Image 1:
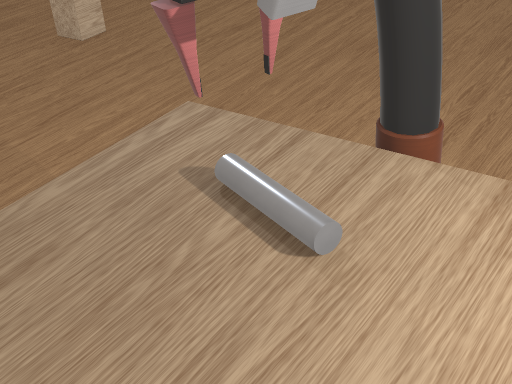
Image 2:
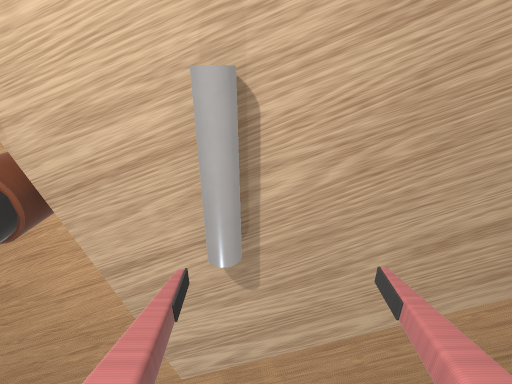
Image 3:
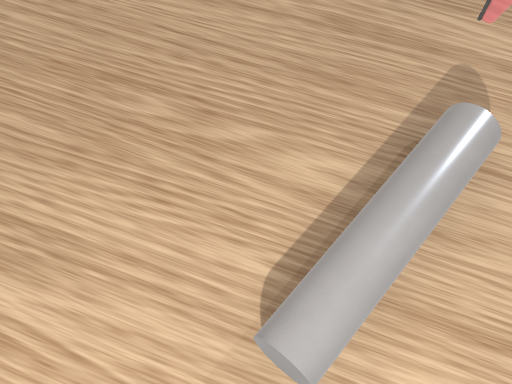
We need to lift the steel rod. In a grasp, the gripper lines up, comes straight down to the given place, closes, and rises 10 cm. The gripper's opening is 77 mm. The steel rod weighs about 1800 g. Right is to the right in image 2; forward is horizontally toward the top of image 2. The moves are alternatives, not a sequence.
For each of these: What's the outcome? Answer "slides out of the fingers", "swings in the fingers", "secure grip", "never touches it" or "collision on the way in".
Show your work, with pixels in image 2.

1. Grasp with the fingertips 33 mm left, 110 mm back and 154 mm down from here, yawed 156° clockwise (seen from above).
Open fingertips: (205, 269) and (268, 246)
Their height above the table: 25 mm
Way in: clear.
The fingers overlap it by 13 mm from their tips.
They meet a corner or a slope.
That's too steep for friction to hold.
Answer: slides out of the fingers

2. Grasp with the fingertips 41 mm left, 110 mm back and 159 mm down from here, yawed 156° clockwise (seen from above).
Open fingertips: (198, 266) and (260, 243)
Their height above the table: 20 mm
Way in: clear.
The fingers overlap it by 18 mm from their tips.
They meet a corner or a slope.
That's too steep for friction to hold.
Answer: slides out of the fingers
